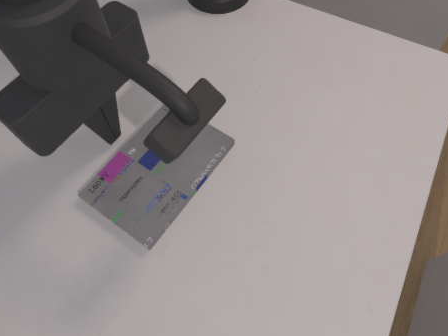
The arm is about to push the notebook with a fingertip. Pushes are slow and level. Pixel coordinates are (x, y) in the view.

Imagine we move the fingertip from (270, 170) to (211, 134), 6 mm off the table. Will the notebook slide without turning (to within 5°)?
No
